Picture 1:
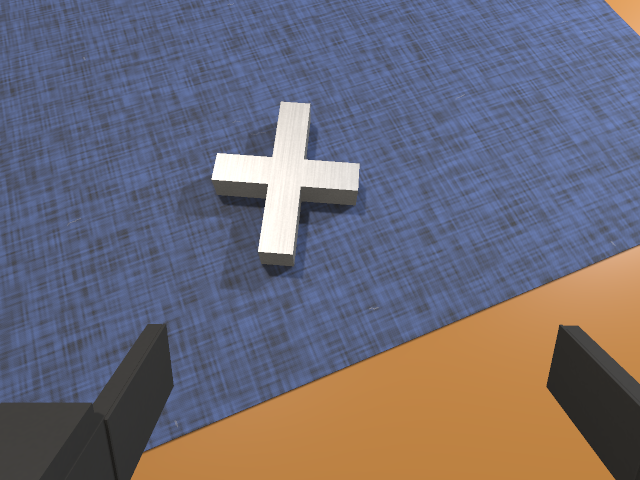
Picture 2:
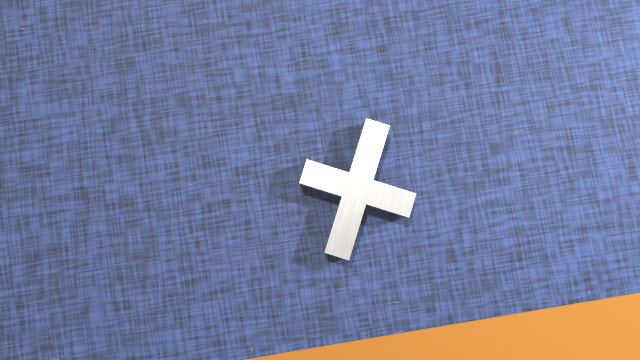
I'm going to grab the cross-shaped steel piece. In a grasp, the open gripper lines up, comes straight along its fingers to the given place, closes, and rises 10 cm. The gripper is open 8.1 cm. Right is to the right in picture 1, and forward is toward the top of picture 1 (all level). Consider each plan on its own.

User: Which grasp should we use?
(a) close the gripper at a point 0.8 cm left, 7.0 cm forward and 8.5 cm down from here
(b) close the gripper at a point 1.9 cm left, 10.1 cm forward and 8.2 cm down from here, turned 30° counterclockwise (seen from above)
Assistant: (a)

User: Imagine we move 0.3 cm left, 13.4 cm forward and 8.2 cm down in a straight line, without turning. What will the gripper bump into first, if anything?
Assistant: Nothing

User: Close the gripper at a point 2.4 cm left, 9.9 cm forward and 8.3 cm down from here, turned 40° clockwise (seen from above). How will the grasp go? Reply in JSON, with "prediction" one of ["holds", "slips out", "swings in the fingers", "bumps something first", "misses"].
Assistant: {"prediction": "slips out"}

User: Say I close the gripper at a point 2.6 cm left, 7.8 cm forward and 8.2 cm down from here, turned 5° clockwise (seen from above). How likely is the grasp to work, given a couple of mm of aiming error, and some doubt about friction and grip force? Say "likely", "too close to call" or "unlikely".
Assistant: likely

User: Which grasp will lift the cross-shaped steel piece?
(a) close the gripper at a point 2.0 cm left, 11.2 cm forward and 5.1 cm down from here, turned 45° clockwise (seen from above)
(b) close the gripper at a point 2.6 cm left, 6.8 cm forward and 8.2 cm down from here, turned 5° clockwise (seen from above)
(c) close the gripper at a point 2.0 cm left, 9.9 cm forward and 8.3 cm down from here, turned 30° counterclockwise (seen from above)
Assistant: (b)

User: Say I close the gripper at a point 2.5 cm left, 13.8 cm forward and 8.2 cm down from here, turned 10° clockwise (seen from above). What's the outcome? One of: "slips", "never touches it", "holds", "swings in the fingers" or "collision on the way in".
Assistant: holds
